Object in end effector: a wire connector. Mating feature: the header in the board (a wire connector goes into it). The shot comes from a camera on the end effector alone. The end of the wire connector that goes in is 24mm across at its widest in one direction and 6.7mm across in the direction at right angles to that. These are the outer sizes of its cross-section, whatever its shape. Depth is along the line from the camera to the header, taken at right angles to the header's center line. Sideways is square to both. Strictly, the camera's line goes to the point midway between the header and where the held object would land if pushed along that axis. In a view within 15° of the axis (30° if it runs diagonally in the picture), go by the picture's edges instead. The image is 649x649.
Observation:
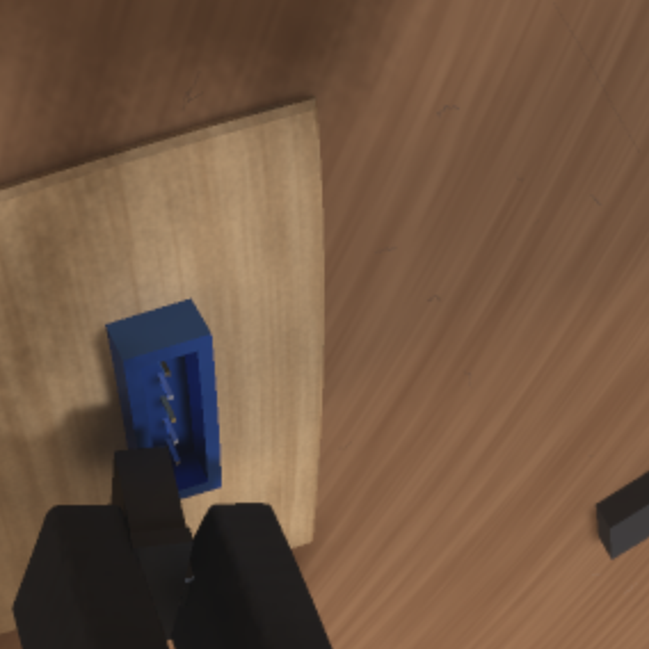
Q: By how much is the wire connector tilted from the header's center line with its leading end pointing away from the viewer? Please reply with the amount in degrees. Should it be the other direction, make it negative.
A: -4
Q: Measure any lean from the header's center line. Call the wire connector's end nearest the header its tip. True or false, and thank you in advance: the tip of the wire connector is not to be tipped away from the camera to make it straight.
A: False
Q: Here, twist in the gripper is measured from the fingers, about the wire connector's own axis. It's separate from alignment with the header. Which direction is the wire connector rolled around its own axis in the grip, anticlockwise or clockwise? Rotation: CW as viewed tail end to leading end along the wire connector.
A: anticlockwise
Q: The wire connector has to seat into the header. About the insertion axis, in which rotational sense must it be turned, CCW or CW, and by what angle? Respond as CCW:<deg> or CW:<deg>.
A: CCW:7
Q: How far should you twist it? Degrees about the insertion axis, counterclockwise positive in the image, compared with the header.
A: +7
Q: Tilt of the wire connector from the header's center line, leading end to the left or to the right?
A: right
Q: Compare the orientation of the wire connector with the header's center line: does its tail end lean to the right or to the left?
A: left
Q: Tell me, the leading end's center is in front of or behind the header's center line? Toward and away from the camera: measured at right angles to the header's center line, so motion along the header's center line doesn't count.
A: behind
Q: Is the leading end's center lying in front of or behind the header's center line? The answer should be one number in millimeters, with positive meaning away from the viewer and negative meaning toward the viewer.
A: 6.4
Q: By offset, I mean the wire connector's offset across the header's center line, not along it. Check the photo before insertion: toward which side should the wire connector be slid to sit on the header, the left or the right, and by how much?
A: The right, 8.9 mm
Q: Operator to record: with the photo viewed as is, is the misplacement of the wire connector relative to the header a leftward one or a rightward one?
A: Leftward
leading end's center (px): x=135, y=501
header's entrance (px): x=177, y=428
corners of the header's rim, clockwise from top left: x=140, y=368, x=197, y=351, x=208, y=482, x=158, y=497
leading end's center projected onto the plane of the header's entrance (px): x=128, y=484
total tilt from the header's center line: 9 degrees
